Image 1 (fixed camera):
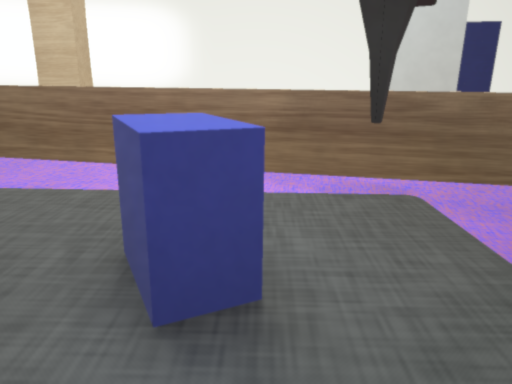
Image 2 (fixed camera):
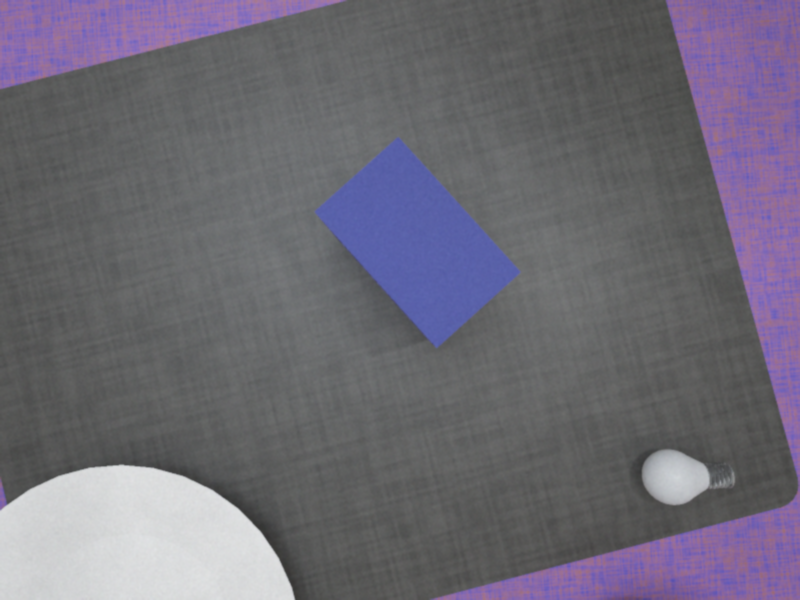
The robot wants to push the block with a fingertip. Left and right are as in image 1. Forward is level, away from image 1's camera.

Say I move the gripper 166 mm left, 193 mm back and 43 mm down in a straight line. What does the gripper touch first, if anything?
The block
